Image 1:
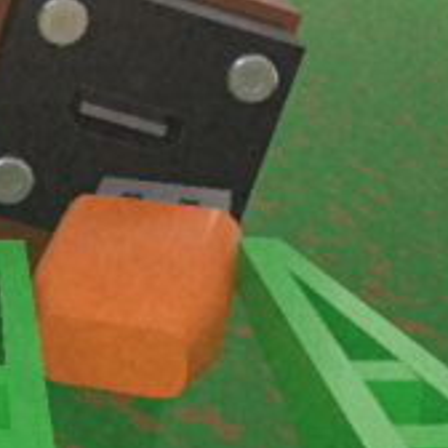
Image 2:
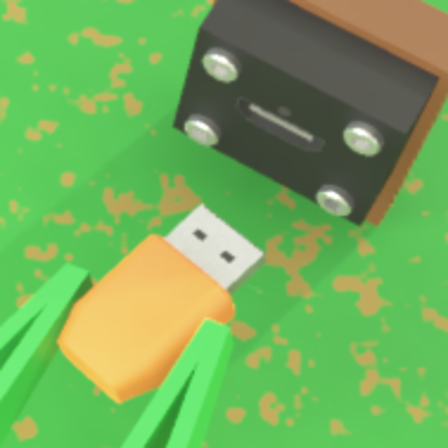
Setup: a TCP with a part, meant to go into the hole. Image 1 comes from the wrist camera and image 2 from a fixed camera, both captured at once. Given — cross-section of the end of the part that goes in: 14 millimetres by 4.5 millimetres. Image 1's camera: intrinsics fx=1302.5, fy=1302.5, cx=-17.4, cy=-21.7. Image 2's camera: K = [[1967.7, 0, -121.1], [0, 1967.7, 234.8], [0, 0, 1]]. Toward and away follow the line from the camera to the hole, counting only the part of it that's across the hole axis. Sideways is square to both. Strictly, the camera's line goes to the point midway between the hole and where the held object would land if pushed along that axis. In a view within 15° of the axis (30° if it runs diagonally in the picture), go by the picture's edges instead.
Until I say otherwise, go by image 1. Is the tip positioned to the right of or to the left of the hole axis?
right
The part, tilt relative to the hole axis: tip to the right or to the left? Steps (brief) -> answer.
Tip at (166, 201)
30 mm back along its center line: (113, 343)
If it were straight, that would be at (219, 329)
The difference has a component of 104.2 px to the left
At about 11.21 px/mm, that's 104.2 / 11.21 = 9.3 mm
Its tail end leans asin(9.3 / 30) = 18° that way, so its tip points to the right
Answer: right
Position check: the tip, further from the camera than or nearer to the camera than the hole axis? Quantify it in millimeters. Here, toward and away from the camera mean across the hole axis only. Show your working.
Image 1: tip at (166, 201), hole at (124, 121)
Image 2: tip at (235, 234), hole at (278, 126)
Let g be the gap along the axis, d the offset away from image 1's camera, and s the offset to the right in image 1
s ≈ 1.0 mm
In image 1 it looks 9.9 mm out along the axis: 0.34 g + 0.94 d - 0.01 s = 9.9
In image 2 it looks 18.1 mm out along the axis: 0.87 g + 0.35 d - 0.36 s = 18.1
Solving: g = 19.9 mm, d = 3.4 mm
Answer: further, 3.4 mm
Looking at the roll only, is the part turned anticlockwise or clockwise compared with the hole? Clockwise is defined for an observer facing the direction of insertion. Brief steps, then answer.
Across its tip, its midline runs from (104, 194) to (230, 209)
Matched to the hole, that would run from (107, 177) to (226, 226)
So it's rolled about 18° anticlockwise
Answer: anticlockwise
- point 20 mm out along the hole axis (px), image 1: (146, 178)
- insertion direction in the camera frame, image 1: [-0.02, -0.21, 0.98]
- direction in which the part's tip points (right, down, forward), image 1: [0.29, -0.27, 0.92]
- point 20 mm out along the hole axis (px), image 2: (220, 221)
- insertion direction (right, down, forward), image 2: [0.53, -0.76, 0.36]
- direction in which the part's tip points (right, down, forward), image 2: [0.74, -0.66, 0.13]
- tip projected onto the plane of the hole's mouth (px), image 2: (293, 140)
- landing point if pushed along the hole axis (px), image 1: (141, 141)
